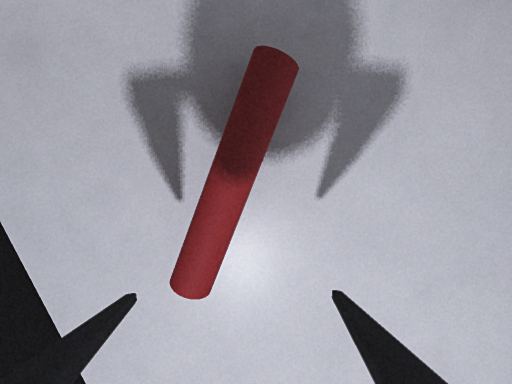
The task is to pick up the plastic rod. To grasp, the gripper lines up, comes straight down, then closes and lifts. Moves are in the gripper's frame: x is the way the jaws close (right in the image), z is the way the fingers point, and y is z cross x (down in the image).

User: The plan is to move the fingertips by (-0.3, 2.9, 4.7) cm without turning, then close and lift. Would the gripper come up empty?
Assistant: Yes

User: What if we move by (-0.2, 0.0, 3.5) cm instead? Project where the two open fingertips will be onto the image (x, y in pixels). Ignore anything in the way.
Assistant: (167, 257) and (307, 255)

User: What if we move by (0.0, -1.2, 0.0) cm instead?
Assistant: (133, 269) and (332, 266)
